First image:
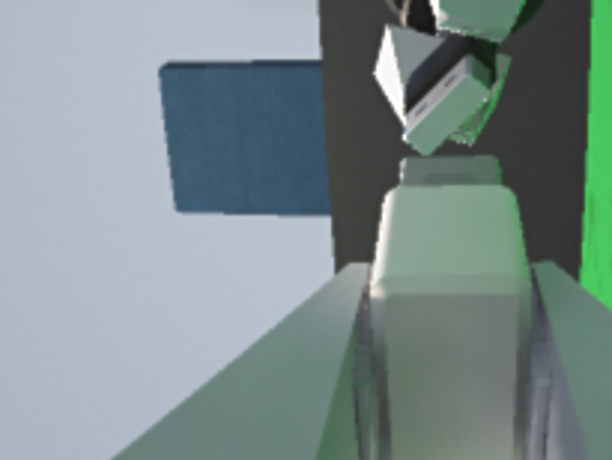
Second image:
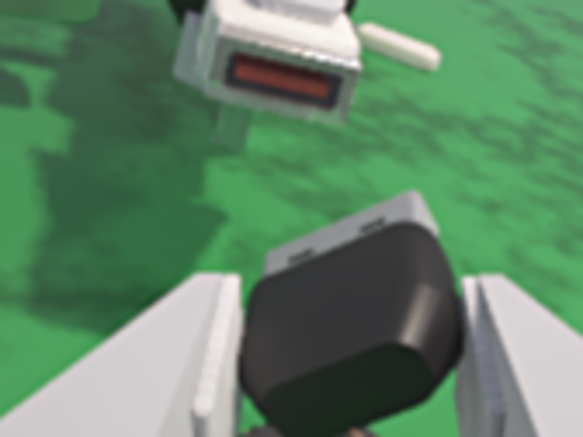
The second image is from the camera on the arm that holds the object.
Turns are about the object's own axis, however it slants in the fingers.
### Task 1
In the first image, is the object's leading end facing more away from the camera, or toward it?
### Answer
Toward

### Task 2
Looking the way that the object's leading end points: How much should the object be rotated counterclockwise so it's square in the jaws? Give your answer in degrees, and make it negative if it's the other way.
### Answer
-27
